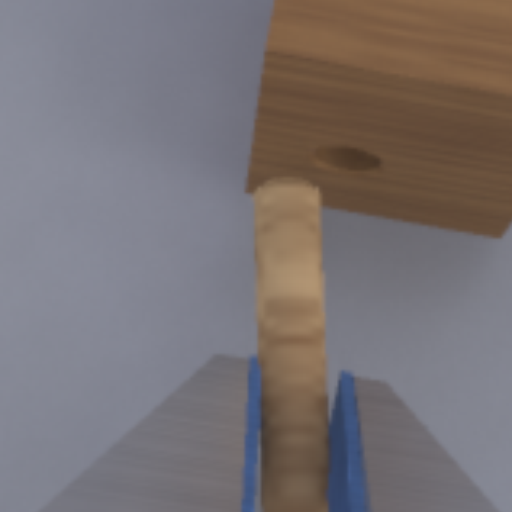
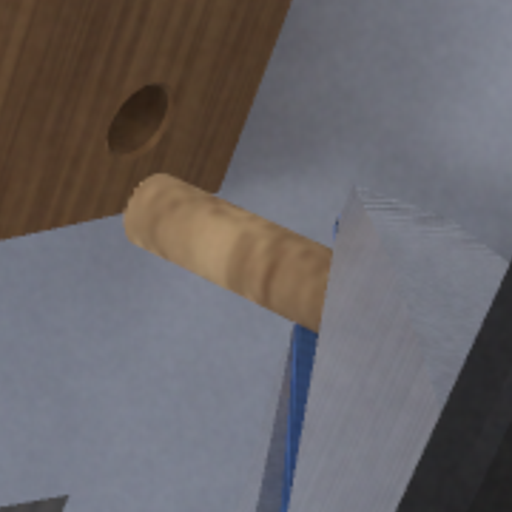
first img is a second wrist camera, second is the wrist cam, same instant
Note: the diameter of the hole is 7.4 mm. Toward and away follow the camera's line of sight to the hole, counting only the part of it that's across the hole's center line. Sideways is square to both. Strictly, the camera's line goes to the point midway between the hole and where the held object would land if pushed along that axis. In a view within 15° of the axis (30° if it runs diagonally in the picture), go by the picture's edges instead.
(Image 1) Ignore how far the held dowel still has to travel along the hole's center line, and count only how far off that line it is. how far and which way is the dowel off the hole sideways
5.9 mm left
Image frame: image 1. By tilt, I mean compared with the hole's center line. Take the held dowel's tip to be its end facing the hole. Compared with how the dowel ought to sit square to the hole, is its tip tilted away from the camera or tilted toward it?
Toward it
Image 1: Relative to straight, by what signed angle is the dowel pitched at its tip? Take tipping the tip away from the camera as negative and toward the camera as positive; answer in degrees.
+2.2°
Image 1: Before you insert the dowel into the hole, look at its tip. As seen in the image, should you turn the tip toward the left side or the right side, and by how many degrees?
The right side, 11.2 degrees
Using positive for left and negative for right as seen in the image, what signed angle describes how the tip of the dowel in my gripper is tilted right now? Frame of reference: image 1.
11.2°
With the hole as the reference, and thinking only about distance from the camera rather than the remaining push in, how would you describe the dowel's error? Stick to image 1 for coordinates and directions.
Closer to the camera than the target
